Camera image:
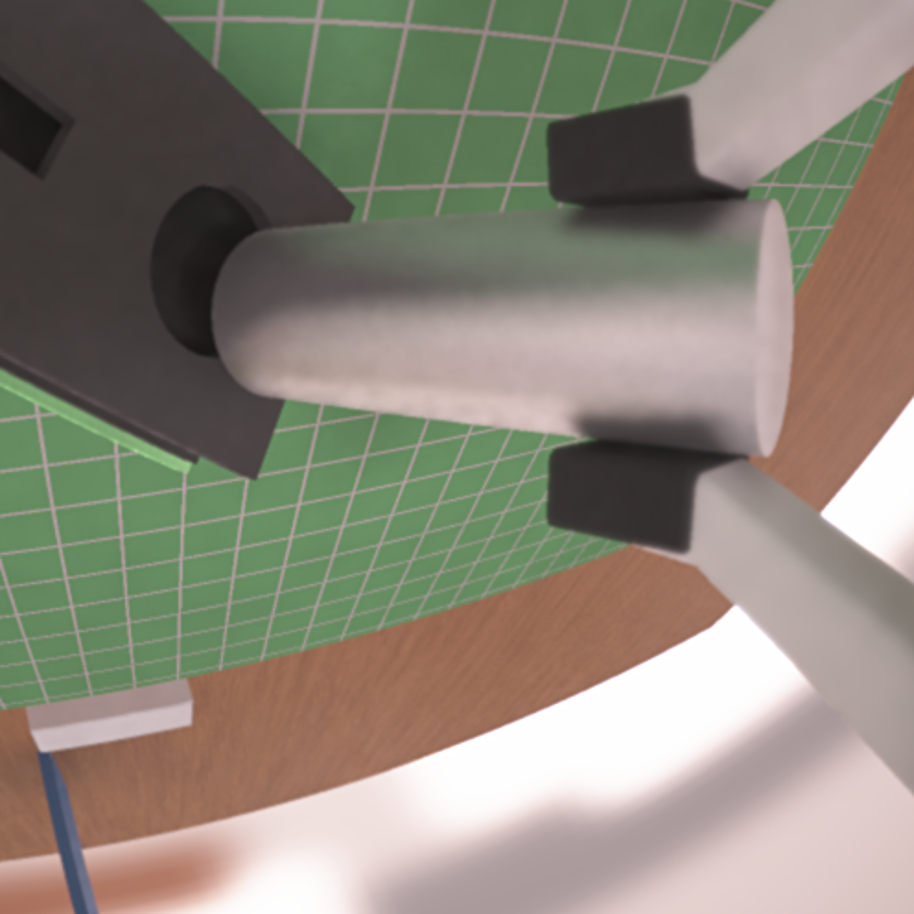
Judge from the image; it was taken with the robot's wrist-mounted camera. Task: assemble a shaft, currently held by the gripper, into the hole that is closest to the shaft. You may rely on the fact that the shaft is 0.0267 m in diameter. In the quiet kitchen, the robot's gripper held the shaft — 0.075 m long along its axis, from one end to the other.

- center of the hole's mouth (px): (220, 270)
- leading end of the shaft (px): (277, 312)
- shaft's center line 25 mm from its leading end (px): (404, 316)
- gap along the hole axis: 6.9 mm
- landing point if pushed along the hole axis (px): (247, 311)
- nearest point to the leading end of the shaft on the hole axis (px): (250, 270)
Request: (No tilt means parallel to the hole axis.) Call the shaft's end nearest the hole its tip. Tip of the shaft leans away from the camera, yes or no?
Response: Yes
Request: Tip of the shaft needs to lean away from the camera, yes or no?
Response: No
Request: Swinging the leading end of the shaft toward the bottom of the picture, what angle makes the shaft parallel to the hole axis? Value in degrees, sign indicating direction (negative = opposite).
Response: -1
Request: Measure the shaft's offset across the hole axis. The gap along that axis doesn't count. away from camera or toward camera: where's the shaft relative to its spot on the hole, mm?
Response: away from camera, 6.2 mm
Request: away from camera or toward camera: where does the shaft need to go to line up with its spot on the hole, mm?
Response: toward camera, 6.2 mm
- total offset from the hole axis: 9.0 mm
